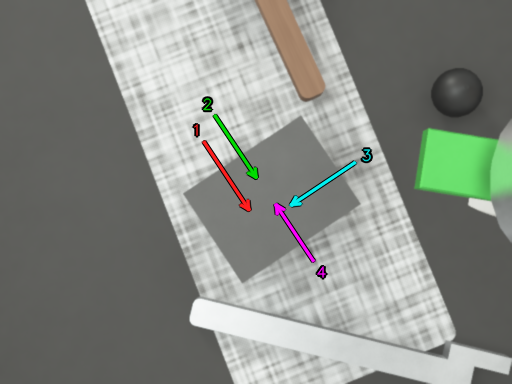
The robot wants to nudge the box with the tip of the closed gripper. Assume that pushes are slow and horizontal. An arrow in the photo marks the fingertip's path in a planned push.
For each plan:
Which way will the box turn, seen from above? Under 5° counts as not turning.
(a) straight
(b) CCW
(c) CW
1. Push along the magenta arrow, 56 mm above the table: a
